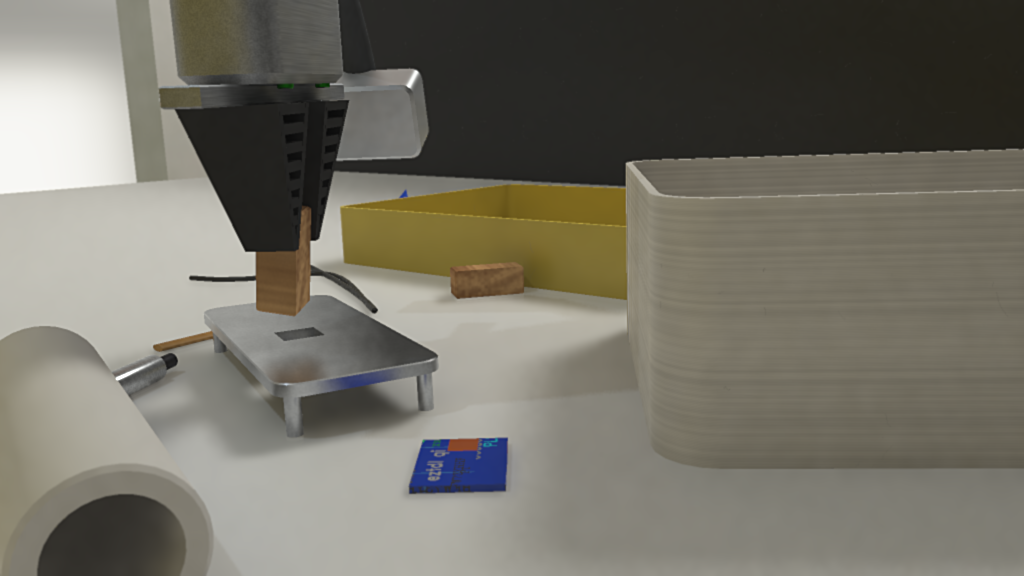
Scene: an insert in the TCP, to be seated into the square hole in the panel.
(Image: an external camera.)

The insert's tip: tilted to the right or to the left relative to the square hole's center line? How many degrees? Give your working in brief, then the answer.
Tip at [283, 306]
10 mm back along its center line: [283, 280]
If it were straight, that would be at [281, 278]
The difference has a component of 2.2 px to the right
At about 2.98 px/mm, that's 2.2 / 2.98 = 0.7 mm
Its tail end leans asin(0.7 / 10) = 4° that way, so its tip points to the left
Answer: left, 4°

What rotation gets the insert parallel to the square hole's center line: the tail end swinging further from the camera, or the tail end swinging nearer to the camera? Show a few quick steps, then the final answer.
If it were straight, the insert would be seen about 78° from end-on
It's seen about 66° from end-on
Its tail end leans 78 - 66 = 12° nearer to the camera, so its tip points further from the camera
Answer: further

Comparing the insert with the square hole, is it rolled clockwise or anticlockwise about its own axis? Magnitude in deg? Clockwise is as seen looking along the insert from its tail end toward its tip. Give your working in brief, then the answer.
Across its tip, its midline runs from [266, 304] to [300, 309]
Matched to the square hole, that would run from [265, 308] to [301, 304]
So it's rolled about 36° clockwise
Answer: clockwise, 36°

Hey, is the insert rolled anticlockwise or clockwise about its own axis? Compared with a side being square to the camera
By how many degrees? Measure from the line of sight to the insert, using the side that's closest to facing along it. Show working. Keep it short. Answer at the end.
Across its tip, its midline runs from [266, 304] to [300, 309]
Square to the camera, that would run from [265, 307] to [301, 306]
So it's rolled about 21° clockwise
Answer: clockwise, 21°
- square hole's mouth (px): [299, 333]
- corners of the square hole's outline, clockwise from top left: [273, 332], [313, 327], [325, 335], [284, 341]
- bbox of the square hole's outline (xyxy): [273, 327, 325, 341]
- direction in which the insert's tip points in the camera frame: [-0.09, 0.92, 0.38]
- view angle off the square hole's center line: 77°
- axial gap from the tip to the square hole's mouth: 10.4 mm
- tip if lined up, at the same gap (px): [296, 305]
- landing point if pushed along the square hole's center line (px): [286, 335]
